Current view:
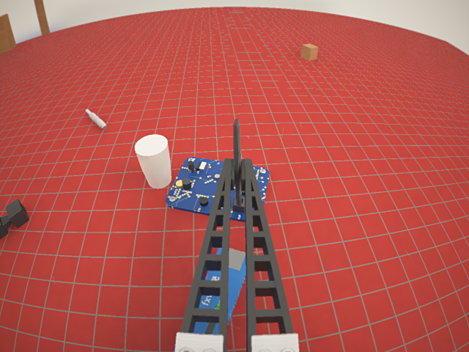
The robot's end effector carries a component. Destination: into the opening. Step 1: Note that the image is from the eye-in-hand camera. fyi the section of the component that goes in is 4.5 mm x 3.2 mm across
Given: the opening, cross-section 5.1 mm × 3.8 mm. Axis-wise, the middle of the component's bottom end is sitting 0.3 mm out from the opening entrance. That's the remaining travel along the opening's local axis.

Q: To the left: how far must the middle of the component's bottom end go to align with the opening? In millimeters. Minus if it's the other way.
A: -0.5
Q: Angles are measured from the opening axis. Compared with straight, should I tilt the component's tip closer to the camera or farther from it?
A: Farther from the camera.
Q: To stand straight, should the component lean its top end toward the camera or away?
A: toward
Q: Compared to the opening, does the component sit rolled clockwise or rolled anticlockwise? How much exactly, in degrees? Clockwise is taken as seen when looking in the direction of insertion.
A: Hard to tell from this view: somewhere between 11° clockwise and 35° anticlockwise. I'd look again from closer, or from another side.
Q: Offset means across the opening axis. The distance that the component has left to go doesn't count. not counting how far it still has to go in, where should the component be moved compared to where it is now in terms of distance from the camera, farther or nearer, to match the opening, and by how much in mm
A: farther, 2.8 mm
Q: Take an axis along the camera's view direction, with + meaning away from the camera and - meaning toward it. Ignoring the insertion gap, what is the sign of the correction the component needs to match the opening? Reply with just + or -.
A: +
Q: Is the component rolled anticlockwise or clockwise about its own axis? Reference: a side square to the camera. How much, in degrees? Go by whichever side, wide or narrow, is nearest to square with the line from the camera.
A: Can't tell exactly from this view: probably between 22° clockwise and 23° anticlockwise. I'd look again from closer, or from another side.
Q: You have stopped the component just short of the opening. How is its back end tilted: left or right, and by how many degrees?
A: Left, 3°
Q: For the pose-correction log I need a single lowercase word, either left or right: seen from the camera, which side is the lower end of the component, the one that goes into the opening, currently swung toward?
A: right
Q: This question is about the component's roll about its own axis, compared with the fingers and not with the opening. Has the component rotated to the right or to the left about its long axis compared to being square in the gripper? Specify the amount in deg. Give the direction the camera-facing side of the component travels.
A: Unclear from this view: somewhere between 37° left and 8° right. A closer look or another angle would help.
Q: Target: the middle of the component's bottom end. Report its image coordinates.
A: (239, 203)
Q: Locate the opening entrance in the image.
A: (239, 200)
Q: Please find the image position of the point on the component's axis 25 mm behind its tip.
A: (238, 176)
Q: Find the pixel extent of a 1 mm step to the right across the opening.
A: 1.5
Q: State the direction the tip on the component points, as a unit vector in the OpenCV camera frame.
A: [0.03, 0.73, 0.68]
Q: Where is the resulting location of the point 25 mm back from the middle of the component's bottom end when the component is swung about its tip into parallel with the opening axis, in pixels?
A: (240, 177)
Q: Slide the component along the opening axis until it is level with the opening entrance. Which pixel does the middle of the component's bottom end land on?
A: (239, 204)
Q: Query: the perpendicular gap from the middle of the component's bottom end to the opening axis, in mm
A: 2.9 mm
